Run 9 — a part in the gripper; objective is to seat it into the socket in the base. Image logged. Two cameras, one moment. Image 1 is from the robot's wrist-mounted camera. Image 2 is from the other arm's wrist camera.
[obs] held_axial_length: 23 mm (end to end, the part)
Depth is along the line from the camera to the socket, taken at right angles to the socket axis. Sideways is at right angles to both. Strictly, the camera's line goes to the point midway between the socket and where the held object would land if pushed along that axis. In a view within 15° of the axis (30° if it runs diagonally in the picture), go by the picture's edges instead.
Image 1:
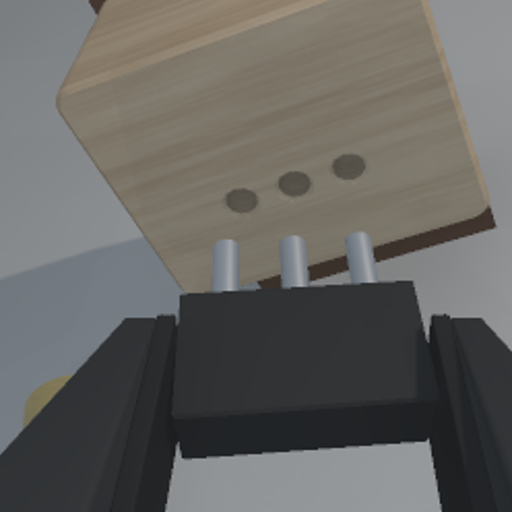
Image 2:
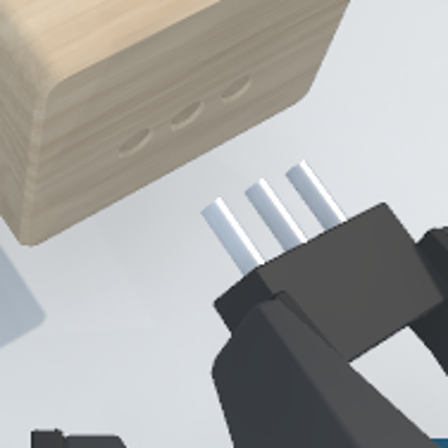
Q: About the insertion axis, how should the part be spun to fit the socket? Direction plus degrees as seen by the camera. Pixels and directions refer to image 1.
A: CCW 21°
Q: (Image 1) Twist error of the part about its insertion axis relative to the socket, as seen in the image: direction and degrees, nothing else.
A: clockwise 21°
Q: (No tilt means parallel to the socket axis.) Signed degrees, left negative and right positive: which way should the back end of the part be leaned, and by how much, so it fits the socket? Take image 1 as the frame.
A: -3°
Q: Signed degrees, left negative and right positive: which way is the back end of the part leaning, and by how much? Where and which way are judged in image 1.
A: +3°
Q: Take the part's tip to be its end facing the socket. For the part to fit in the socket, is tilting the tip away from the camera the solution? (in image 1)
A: Yes
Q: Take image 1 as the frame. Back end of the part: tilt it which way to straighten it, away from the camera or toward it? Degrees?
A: Toward the camera, 8°
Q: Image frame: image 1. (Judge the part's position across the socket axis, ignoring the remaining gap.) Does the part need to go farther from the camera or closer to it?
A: Farther from the camera, by 2 mm.
